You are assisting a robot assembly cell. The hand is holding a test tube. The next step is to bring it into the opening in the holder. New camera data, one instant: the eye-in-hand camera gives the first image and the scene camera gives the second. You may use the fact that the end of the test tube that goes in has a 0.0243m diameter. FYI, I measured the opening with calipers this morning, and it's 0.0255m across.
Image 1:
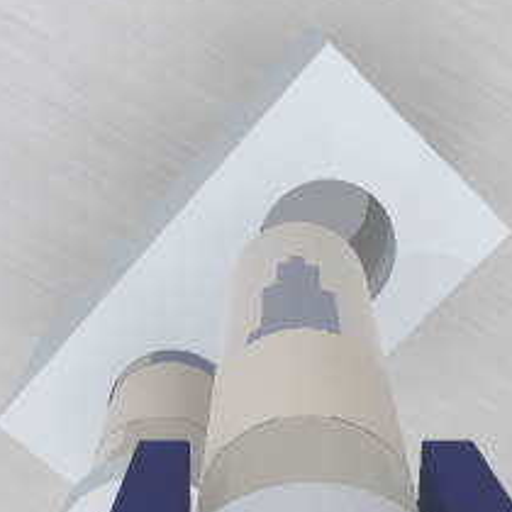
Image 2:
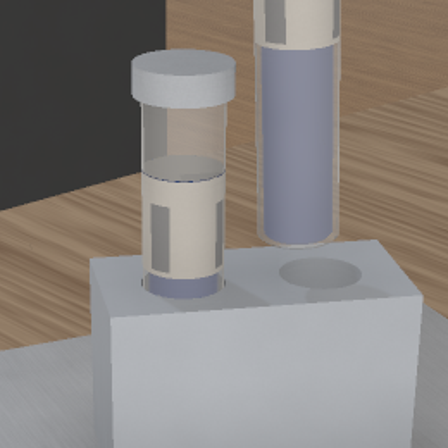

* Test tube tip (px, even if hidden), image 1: [296, 290]
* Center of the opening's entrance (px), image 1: [326, 250]
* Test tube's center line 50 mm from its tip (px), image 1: [301, 392]
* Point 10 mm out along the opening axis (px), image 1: [330, 263]
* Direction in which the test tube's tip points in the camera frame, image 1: [0.03, -0.48, 0.88]
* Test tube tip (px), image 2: [298, 236]
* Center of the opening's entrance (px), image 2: [320, 272]
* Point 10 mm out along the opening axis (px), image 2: [321, 242]
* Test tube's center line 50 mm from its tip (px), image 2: [297, 71]
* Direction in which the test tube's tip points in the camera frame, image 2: [0.04, 0.88, 0.48]
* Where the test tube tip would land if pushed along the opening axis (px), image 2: [296, 272]
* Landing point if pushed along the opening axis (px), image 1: [294, 274]

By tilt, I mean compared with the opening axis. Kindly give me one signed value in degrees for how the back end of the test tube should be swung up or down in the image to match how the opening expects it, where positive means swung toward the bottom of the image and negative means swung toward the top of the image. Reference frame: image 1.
-2.0°

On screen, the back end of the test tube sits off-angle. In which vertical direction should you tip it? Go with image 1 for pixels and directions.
Up

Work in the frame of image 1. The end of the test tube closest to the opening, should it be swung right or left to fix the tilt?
It should be swung left.

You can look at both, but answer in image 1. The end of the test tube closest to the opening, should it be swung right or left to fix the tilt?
It should be swung left.

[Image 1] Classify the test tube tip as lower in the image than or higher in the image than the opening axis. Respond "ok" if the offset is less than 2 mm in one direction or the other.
Lower

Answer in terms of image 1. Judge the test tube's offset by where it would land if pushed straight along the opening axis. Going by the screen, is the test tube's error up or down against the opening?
The error is down on the screen.

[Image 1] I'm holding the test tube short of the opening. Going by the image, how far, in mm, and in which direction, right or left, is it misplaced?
5.8 mm, left

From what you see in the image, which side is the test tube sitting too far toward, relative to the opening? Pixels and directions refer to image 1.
The left
